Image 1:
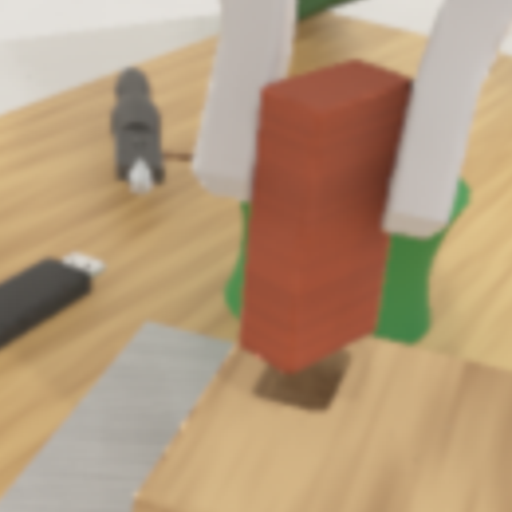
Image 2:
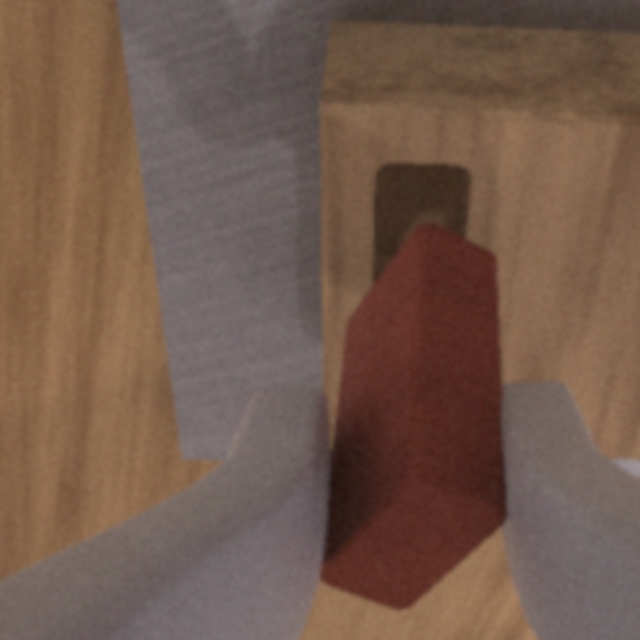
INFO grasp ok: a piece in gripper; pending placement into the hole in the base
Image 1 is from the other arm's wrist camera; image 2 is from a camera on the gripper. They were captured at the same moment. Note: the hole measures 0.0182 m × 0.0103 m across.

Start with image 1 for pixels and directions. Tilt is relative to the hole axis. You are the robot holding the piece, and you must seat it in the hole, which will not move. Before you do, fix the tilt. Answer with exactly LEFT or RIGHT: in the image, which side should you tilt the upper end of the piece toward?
RIGHT
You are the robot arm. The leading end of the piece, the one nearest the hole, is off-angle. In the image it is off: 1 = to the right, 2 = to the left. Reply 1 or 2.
1
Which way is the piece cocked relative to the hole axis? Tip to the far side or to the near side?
Far side
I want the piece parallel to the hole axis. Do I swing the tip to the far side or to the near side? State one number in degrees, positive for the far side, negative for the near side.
-2
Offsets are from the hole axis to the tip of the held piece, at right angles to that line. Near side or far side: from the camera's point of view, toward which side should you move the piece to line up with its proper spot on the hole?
Far side
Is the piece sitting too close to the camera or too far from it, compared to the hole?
Too close
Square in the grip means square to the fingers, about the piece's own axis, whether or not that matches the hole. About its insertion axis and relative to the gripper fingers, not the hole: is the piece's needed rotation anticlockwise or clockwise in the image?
anticlockwise
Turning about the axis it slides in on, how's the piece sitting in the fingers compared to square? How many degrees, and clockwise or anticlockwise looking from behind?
32 degrees clockwise
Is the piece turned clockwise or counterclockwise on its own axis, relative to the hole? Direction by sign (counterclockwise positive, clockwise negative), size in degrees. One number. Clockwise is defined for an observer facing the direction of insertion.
-28
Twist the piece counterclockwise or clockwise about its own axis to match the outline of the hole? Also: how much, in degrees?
Counterclockwise, 28°
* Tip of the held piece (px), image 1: [307, 338]
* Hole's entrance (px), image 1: [304, 372]
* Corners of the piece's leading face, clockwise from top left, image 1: [232, 345], [324, 303], [380, 332], [288, 378]
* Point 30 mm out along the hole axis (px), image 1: [340, 158]
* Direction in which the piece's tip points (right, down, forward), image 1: [-0.05, 0.84, 0.54]
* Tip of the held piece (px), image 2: [419, 291]
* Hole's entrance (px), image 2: [419, 236]
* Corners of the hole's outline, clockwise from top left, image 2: [375, 161], [473, 165], [459, 302], [371, 299]
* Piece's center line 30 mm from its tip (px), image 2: [410, 514]
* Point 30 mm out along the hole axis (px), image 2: [421, 429]
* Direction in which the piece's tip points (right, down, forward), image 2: [0.05, -0.71, 0.70]
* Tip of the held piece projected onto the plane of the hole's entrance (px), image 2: [419, 256]
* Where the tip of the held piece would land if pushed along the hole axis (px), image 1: [300, 382]
